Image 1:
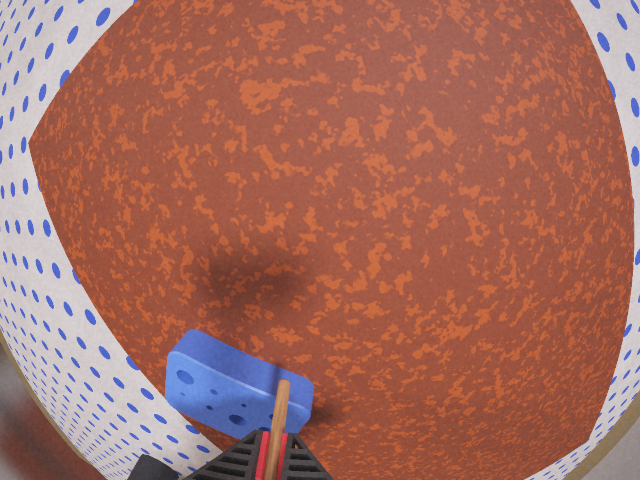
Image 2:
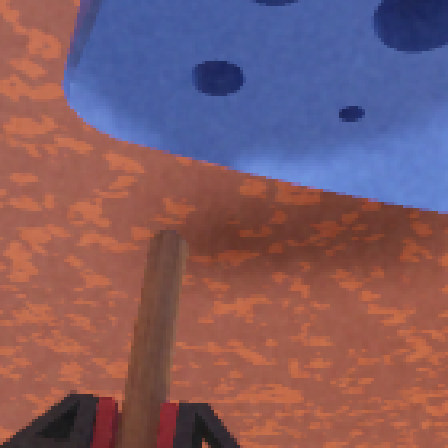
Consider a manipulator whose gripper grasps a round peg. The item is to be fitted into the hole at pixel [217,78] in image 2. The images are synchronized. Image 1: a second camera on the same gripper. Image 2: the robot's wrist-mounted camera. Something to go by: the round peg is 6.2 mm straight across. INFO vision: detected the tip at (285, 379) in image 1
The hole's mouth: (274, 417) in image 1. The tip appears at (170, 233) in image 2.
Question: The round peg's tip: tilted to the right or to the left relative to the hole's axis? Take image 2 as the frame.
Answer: right
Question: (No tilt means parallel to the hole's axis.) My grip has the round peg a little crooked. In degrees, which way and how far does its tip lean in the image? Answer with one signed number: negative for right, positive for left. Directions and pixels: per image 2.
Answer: -4°
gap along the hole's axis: 1.1 mm
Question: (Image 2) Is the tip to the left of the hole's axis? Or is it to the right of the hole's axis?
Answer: left
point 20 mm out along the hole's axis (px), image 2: (212, 201)
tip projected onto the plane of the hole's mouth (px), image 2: (170, 228)
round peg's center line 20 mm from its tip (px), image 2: (155, 334)
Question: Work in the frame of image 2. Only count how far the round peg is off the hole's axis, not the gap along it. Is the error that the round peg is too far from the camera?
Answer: Yes
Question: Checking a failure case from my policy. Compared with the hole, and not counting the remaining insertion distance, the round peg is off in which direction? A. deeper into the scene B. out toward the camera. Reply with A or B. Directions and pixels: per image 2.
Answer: A
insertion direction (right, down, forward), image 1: [0.05, -0.30, 0.95]
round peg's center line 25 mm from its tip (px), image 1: (279, 420)
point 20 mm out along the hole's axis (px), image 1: (268, 443)
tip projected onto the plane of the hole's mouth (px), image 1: (285, 378)
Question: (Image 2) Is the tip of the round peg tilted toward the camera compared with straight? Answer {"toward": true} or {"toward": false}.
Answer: {"toward": false}
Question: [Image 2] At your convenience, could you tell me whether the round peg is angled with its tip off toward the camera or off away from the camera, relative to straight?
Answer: Away
